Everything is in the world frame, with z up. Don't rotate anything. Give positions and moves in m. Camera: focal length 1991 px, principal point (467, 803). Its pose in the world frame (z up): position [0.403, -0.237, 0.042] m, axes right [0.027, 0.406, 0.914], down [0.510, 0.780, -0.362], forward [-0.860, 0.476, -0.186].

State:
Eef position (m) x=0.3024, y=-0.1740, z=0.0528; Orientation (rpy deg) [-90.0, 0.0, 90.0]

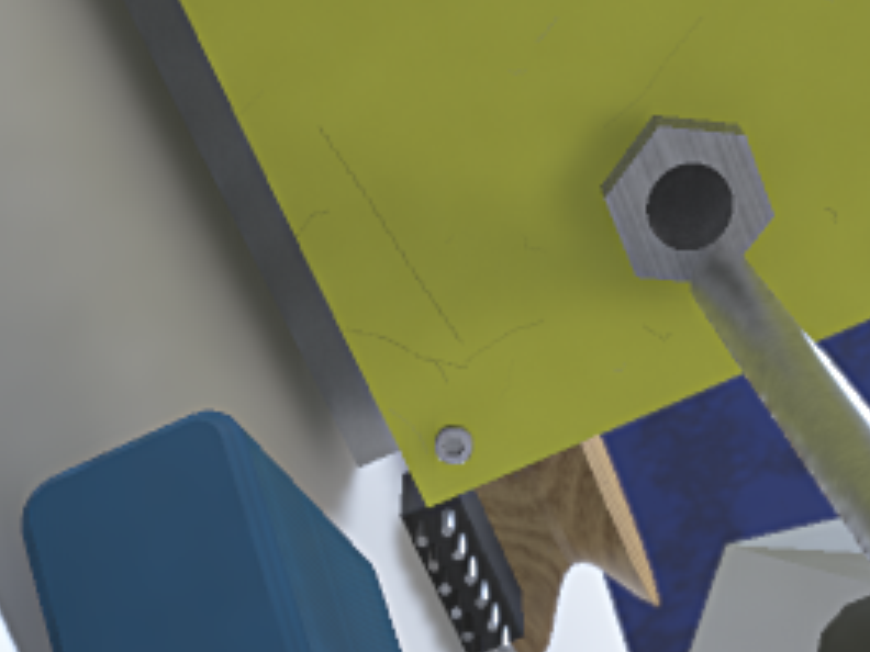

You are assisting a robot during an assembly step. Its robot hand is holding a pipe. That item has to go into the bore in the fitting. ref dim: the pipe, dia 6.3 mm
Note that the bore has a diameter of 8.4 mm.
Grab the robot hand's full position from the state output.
x=0.3024, y=-0.1740, z=0.0528
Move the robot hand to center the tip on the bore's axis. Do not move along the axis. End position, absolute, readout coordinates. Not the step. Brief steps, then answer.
Now at x=0.3024, y=-0.1740, z=0.0528
Move by x=0.0000, y=-0.0080, z=-0.0003
x: 0.3024 + 0.0000 = 0.3024
y: -0.1740 - 0.0080 = -0.1820
z: 0.0528 - 0.0003 = 0.0525
So: x=0.3024, y=-0.1820, z=0.0525
